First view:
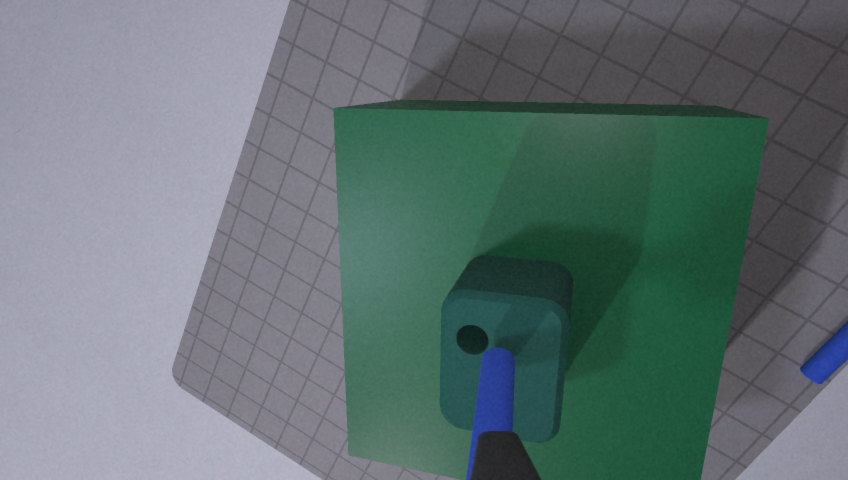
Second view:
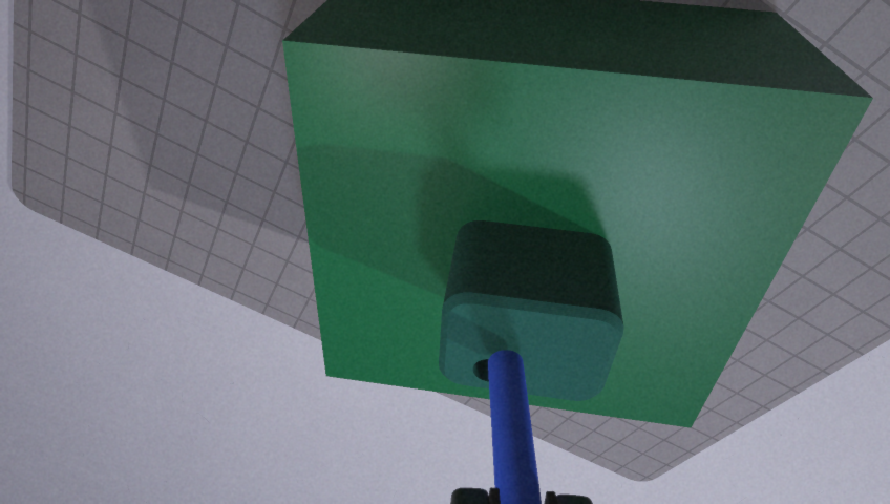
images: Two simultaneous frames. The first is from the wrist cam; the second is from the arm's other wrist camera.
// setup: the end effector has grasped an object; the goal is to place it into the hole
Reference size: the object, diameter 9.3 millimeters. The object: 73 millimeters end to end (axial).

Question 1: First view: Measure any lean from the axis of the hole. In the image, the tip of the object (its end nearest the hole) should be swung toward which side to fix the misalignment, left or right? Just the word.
right
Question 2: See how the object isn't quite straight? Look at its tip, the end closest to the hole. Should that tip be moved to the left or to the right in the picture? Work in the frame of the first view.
Right
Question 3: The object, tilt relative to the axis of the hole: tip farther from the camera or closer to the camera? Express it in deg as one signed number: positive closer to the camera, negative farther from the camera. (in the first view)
4
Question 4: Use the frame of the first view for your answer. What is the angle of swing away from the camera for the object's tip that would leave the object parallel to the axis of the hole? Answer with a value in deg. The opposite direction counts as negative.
4
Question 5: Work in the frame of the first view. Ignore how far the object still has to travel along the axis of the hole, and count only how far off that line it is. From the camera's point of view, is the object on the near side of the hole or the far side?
The far side.
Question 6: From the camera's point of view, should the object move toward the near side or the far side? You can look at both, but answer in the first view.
Toward the near side.
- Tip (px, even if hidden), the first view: (498, 360)
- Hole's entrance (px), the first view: (472, 339)
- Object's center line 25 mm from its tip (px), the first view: (493, 421)
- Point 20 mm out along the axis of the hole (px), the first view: (456, 375)
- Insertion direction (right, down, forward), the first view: [0.29, -0.28, 0.92]
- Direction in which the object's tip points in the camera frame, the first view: [0.18, -0.38, 0.91]
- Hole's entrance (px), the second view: (489, 370)
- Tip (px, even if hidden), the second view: (505, 361)
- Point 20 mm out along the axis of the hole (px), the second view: (483, 432)
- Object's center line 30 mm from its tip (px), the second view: (514, 456)
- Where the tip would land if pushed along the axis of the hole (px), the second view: (505, 352)
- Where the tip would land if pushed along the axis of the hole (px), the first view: (500, 355)
